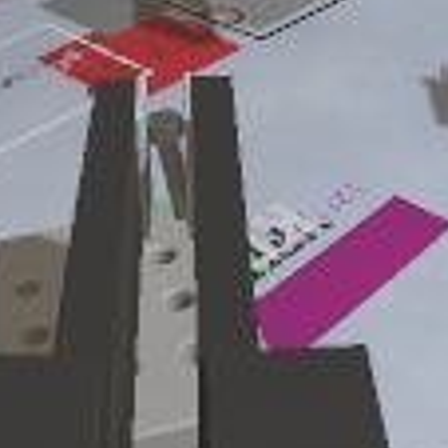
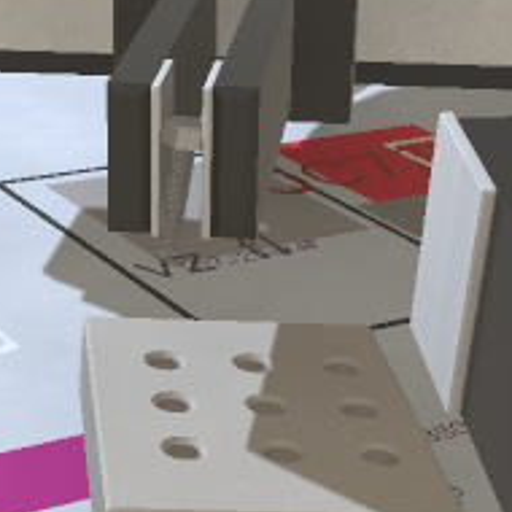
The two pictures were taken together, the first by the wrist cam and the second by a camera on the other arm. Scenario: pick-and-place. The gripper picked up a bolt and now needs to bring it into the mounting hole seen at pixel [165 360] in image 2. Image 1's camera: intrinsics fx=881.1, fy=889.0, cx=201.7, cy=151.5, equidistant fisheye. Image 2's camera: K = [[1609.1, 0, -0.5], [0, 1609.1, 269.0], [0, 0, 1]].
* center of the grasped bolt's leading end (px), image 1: (184, 214)
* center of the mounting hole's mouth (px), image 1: (197, 348)
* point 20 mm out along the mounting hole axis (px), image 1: (186, 270)
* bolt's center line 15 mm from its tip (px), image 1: (168, 147)
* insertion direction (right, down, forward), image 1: [0.09, 0.83, 0.55]
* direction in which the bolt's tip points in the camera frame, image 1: [0.17, 0.81, 0.57]
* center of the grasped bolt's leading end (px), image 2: (165, 250)
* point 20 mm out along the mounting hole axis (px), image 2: (174, 249)
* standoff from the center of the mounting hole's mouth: 2.40 cm
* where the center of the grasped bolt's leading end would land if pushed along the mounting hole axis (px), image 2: (154, 388)
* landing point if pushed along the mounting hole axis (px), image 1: (196, 310)
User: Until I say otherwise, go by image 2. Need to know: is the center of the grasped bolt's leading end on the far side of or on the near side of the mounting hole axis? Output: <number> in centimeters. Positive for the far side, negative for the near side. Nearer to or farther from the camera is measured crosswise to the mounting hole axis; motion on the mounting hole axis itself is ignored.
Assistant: -1.06
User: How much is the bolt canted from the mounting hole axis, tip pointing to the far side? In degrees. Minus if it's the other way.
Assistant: -1
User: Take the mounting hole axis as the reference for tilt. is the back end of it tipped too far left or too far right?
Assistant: right
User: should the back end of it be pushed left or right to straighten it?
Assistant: left
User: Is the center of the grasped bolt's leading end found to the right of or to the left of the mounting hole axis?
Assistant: left
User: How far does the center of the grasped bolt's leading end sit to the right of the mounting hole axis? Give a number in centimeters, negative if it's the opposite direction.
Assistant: -0.13
